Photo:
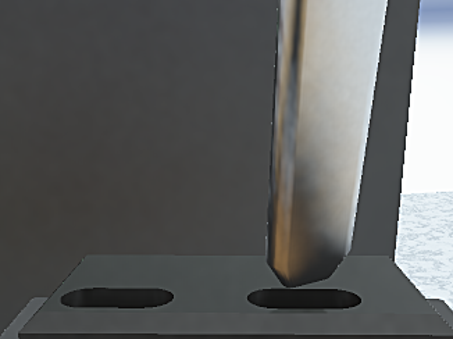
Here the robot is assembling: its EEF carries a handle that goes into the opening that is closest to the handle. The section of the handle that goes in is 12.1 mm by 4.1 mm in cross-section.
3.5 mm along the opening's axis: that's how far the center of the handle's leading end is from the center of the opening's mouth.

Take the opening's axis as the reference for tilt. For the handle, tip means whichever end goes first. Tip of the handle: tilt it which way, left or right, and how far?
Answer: 2.5° to the right
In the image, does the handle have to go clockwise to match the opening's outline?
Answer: Yes.
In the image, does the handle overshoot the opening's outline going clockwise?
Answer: No.
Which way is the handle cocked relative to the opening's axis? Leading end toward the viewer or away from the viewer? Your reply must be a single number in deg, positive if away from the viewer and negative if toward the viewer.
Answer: 15.5
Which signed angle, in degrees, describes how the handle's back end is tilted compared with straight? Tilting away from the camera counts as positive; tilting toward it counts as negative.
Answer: -15.5°
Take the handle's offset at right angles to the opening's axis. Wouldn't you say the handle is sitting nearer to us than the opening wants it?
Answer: Yes
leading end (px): [306, 278]
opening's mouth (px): [303, 298]
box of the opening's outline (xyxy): [247, 288, 361, 309]
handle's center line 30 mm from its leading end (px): [329, 42]
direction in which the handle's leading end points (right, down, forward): [0.00, 0.82, 0.57]
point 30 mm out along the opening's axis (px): [314, 69]
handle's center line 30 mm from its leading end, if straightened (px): [317, 36]
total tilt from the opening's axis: 15.7°
